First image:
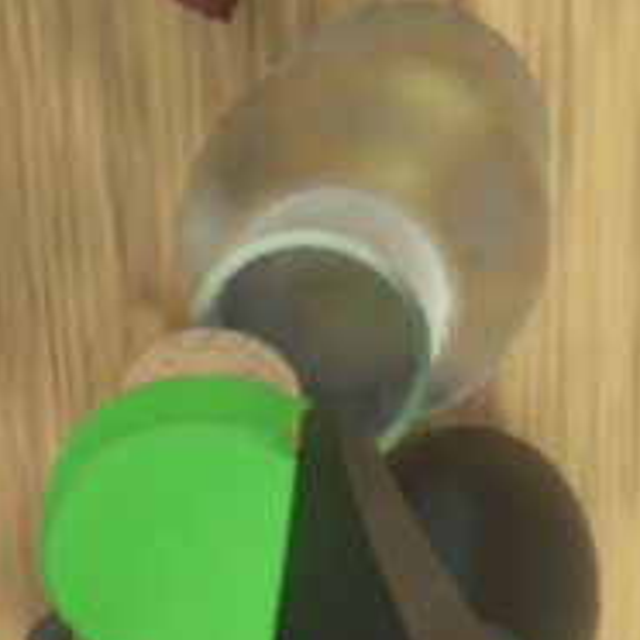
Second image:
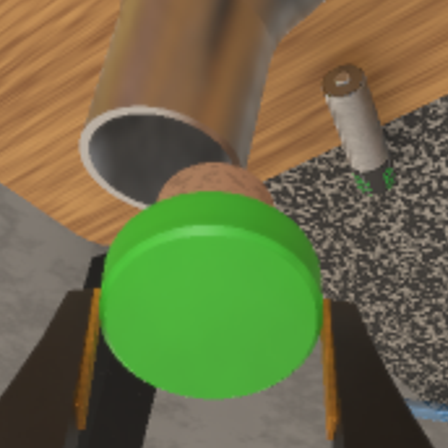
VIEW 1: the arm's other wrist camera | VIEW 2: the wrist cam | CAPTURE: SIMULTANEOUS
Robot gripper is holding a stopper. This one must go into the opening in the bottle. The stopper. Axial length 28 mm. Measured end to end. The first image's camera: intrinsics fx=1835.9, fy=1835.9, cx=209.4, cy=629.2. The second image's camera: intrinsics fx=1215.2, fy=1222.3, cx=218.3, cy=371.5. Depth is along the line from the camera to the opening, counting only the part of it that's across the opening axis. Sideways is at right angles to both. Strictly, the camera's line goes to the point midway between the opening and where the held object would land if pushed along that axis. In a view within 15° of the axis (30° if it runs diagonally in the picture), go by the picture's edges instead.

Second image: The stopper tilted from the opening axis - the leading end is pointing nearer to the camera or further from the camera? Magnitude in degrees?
20.3 degrees further

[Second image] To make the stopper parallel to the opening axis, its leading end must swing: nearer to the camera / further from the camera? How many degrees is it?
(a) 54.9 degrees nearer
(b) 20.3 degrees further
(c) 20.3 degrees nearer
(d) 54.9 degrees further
c

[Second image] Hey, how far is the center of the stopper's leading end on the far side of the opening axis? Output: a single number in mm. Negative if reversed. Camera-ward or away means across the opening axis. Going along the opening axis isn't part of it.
2.5

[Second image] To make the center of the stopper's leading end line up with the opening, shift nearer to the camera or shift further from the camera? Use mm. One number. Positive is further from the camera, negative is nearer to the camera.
-2.5

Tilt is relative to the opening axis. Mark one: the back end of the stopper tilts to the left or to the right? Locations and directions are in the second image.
right

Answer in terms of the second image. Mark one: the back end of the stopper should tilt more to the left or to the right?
left
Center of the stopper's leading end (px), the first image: (211, 404)
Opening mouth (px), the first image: (306, 355)
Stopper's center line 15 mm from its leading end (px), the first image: (207, 487)
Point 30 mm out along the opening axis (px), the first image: (270, 432)
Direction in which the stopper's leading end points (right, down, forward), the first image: [0.02, -0.67, 0.74]
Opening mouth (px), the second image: (161, 164)
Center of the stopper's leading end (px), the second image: (215, 213)
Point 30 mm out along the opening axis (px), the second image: (120, 316)
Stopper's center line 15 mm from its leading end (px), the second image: (212, 268)
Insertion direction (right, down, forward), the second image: [0.19, -0.86, 0.47]
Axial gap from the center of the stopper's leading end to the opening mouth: 5.1 mm
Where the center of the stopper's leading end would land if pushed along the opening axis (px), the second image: (220, 189)
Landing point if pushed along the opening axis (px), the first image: (218, 392)

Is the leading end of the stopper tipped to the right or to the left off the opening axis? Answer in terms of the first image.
Left

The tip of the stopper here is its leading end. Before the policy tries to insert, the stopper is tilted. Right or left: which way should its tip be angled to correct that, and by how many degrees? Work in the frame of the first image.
Right, 15.8 degrees
